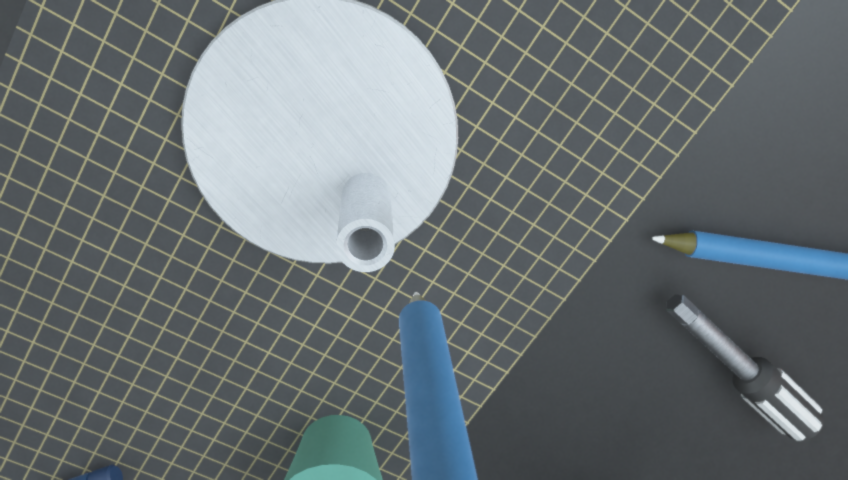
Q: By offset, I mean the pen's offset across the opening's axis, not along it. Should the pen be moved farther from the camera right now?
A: No

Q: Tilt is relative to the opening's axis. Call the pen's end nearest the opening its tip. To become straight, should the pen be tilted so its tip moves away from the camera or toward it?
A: It should be tilted so its tip moves toward the camera.

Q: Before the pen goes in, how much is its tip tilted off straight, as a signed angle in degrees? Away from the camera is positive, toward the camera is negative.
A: +4°

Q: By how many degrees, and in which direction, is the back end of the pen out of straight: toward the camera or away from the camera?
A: 4°, toward the camera

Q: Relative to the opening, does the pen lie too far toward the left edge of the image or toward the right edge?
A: It lies too far toward the right edge.

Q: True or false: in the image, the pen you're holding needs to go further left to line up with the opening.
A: True

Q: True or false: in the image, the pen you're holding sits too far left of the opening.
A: False
